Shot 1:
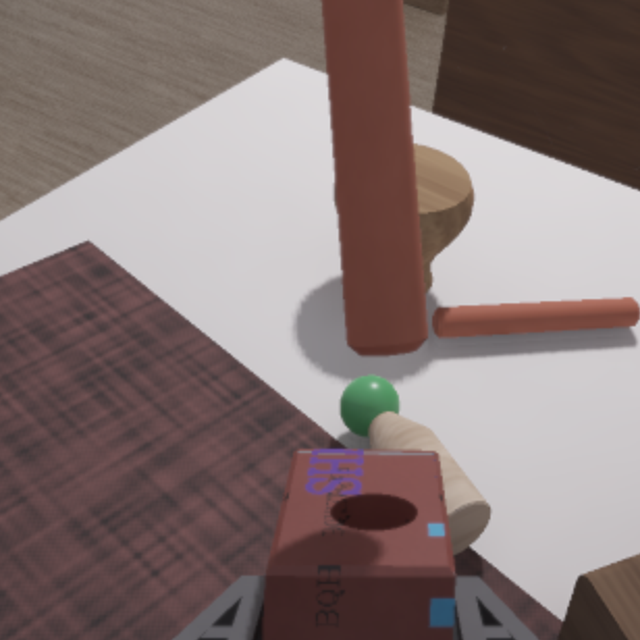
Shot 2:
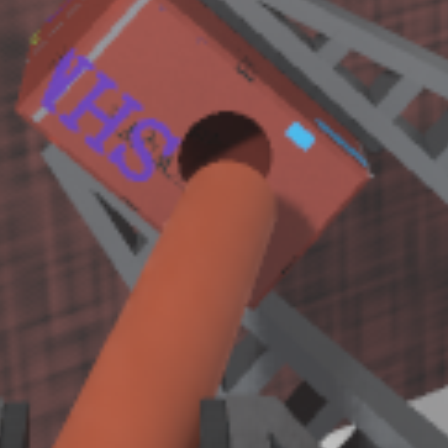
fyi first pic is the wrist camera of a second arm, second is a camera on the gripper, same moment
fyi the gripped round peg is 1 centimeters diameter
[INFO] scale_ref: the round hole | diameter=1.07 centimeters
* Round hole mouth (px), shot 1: x=374, y=511
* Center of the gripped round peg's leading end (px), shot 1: x=388, y=351
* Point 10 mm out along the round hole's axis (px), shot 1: x=377, y=432
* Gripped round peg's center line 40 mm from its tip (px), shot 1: x=364, y=28
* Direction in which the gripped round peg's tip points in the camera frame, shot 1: [0.08, 1.00, -0.04]
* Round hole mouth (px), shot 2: x=225, y=157
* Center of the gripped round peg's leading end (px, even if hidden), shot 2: x=230, y=204
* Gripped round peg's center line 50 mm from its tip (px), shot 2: x=137, y=424
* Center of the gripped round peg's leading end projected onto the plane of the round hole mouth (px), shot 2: x=222, y=144
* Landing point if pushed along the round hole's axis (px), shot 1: x=381, y=507
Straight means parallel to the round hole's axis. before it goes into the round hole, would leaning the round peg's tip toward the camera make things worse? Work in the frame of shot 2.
no
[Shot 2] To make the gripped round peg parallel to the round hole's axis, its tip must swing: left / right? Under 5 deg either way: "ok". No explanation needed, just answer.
Left
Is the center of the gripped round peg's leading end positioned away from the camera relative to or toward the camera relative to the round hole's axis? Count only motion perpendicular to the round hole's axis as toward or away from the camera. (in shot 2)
Toward
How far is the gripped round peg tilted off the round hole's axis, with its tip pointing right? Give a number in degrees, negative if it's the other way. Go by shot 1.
7.0
